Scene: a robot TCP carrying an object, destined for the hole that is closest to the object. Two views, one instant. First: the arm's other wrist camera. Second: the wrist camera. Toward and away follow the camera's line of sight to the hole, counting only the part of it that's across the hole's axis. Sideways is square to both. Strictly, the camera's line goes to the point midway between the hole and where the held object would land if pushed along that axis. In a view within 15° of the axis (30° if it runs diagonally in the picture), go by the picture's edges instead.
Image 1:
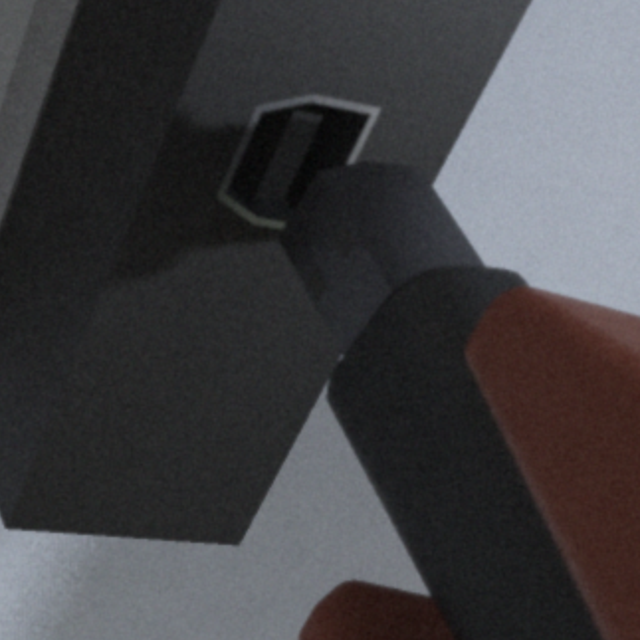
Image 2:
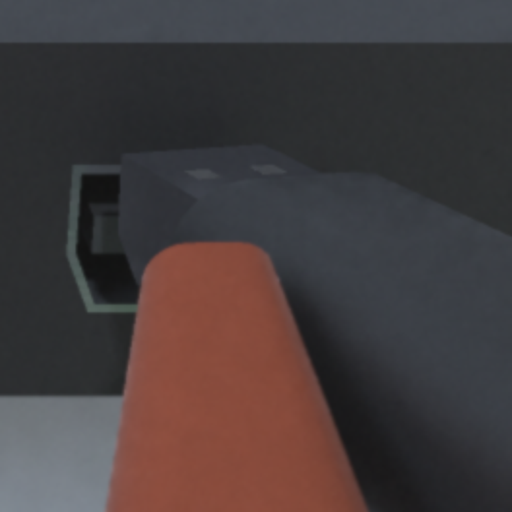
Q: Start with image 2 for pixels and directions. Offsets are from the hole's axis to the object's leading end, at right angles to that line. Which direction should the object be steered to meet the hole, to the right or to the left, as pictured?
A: It should be steered to the left.
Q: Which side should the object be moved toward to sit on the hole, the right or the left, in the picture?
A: left
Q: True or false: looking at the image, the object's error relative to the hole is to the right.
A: True
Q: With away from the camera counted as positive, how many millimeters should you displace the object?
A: 1.7 mm
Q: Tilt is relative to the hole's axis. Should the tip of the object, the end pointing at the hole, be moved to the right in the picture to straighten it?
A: Yes
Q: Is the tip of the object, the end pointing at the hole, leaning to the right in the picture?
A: No
